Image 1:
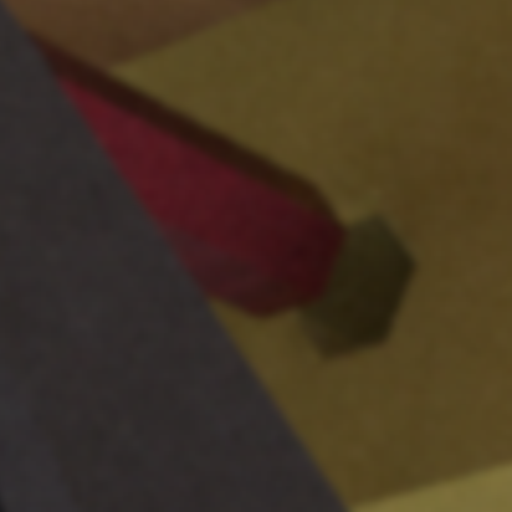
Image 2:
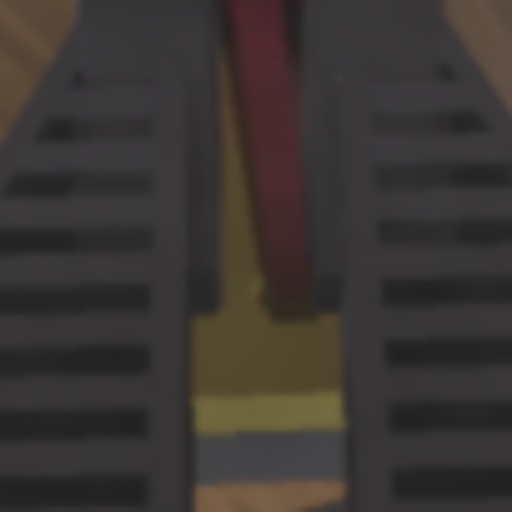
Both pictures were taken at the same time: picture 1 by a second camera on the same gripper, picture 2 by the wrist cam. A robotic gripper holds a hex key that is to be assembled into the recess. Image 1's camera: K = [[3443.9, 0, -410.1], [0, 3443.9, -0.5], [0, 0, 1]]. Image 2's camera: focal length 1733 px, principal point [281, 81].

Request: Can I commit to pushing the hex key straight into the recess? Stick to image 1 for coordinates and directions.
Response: Yes. It's lined up and straight, so slide it straight in.
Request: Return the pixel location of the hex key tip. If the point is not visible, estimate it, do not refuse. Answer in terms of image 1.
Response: [294, 255]
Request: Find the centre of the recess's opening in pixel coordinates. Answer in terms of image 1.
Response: [342, 281]
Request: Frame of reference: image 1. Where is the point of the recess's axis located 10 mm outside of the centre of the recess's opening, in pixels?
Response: [200, 208]
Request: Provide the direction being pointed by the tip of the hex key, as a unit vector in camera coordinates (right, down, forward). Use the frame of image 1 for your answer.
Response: [0.75, 0.37, 0.56]
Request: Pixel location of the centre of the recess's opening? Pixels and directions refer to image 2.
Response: [294, 288]
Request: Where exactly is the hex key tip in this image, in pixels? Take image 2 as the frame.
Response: [293, 272]
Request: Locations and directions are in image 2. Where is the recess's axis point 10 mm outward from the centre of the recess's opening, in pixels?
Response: [288, 242]
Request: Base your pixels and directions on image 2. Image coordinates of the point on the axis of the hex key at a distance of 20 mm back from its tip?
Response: [281, 173]
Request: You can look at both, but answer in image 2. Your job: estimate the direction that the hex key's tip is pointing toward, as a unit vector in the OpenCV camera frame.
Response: [0.06, 0.52, 0.85]
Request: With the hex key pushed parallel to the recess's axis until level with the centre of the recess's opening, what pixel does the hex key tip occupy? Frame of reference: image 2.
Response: [295, 288]
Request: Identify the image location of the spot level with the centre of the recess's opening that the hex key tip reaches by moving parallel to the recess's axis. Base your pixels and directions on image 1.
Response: [344, 280]
